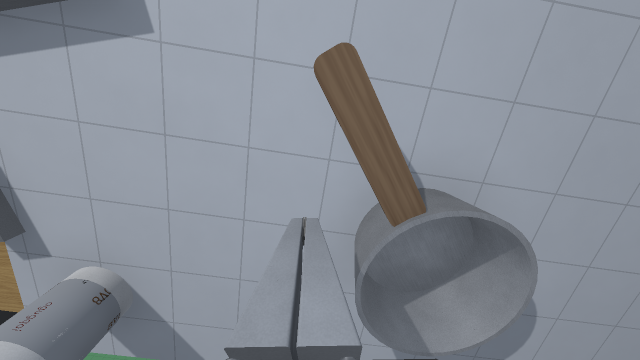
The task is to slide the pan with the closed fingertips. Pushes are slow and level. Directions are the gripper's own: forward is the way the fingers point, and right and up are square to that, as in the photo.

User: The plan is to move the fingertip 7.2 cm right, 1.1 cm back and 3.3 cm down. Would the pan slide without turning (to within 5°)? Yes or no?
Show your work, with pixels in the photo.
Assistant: The push goes from [305, 221] to [419, 268].
In the photo, it goes mostly right.
The center of mass is at [420, 252]. Projected to the push's height, it's at [435, 275].
The push's line passes through the center of mass.
Pushing right, through the center of mass, slides it with almost no turn.
Answer: Yes
